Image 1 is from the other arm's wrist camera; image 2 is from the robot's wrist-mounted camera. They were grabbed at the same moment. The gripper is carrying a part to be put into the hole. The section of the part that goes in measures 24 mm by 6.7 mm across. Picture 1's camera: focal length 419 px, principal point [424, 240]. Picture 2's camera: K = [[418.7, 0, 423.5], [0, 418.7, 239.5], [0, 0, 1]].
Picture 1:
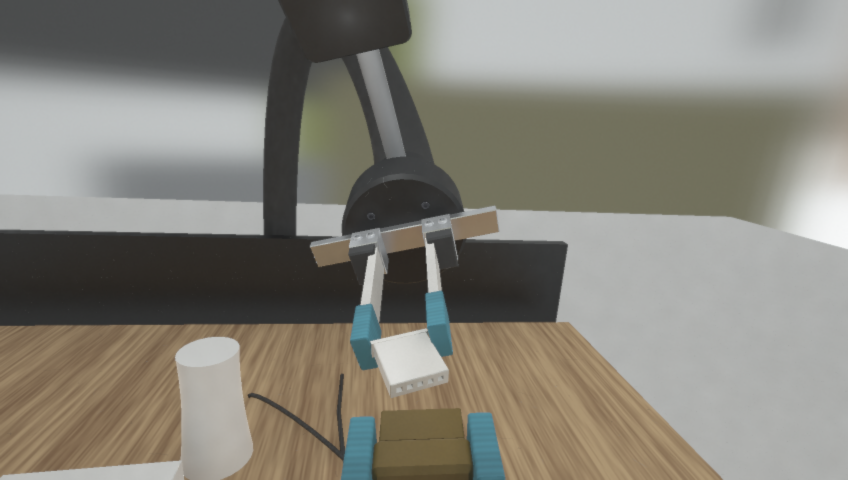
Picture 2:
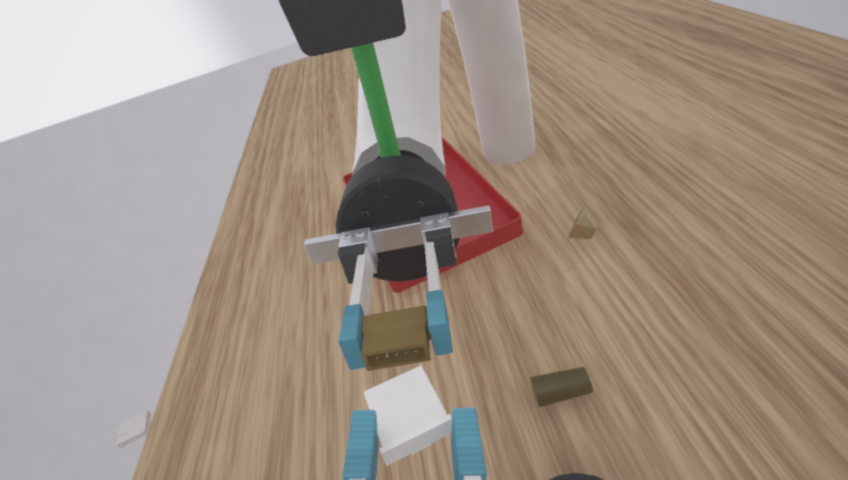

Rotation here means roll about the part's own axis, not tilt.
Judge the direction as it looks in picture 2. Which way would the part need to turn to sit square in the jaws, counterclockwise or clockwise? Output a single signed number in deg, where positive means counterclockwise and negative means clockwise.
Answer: -13
